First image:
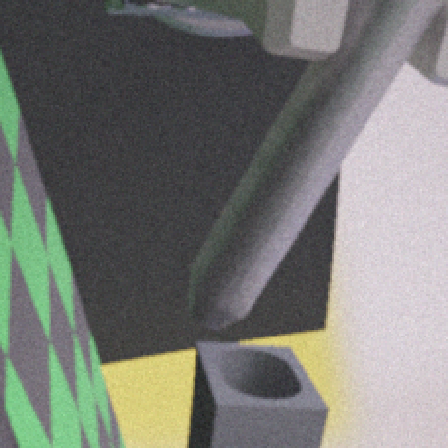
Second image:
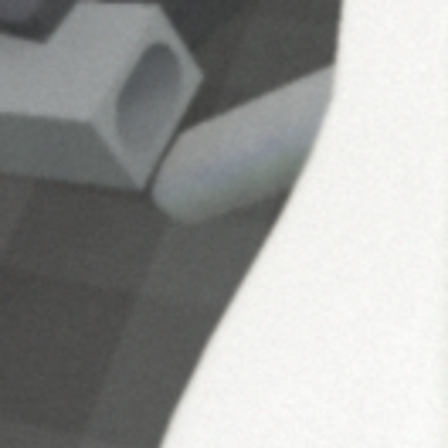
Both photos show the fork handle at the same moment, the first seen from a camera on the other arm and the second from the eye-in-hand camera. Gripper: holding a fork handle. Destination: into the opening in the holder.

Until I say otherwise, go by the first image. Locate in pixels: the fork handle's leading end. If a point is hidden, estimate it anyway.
x=203, y=313
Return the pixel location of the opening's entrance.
x=258, y=372
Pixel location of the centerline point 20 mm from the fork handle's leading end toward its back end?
x=281, y=184
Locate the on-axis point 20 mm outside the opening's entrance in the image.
x=278, y=212
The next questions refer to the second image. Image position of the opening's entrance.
x=149, y=97
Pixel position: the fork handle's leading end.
x=171, y=185
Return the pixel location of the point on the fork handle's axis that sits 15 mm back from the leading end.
x=253, y=151
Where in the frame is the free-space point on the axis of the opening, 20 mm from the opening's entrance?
x=287, y=108
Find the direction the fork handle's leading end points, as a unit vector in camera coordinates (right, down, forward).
[-0.75, 0.34, 0.57]
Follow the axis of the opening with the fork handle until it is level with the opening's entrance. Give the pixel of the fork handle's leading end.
x=143, y=181
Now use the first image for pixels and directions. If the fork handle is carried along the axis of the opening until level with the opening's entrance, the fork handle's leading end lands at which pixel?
x=200, y=344
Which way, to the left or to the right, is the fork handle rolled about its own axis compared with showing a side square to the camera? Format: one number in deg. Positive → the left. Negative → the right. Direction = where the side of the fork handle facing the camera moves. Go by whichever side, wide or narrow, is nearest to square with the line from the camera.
-19
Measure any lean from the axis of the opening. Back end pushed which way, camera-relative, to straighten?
Away from the camera.
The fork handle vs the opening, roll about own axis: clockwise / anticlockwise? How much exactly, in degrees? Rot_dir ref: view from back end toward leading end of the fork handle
0°
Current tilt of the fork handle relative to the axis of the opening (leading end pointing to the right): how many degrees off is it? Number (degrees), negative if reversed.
-24
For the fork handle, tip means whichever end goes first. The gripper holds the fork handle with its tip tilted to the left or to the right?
The tip is tilted to the left.
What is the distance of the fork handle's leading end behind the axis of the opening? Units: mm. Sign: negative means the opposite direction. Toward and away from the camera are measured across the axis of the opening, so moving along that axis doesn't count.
7
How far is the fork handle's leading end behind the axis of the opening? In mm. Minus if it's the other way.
7
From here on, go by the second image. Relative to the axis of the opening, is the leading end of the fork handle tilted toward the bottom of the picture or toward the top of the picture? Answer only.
Down
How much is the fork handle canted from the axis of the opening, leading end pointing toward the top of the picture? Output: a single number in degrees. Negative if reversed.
-20
